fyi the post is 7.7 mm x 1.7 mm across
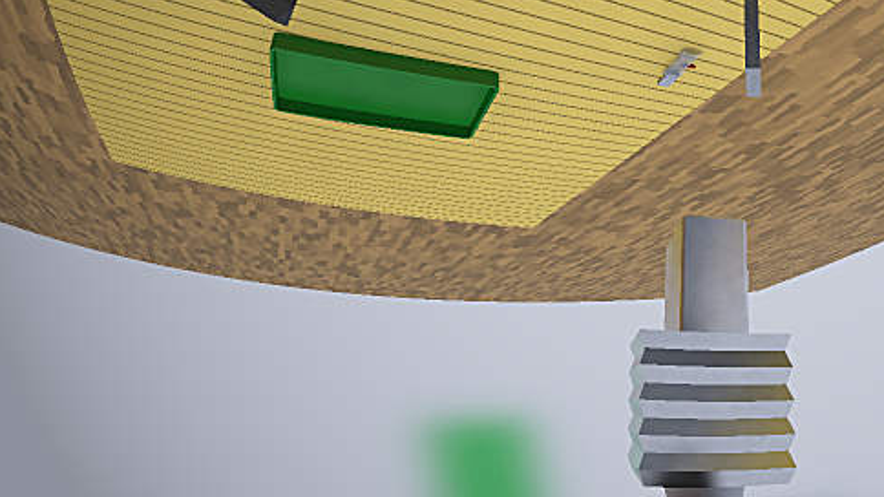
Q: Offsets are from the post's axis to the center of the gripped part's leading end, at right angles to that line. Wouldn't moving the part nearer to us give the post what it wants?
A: No
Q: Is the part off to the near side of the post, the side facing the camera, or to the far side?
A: near
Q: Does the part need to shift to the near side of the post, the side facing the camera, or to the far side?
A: far
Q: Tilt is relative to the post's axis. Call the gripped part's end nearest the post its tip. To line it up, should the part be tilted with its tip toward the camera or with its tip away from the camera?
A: Tilt it 6° with its tip toward the camera.
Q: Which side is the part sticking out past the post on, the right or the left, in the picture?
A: left
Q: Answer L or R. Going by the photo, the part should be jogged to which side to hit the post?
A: R
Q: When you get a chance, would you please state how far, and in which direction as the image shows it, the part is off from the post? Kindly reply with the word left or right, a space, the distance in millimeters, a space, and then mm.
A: left 5.5 mm
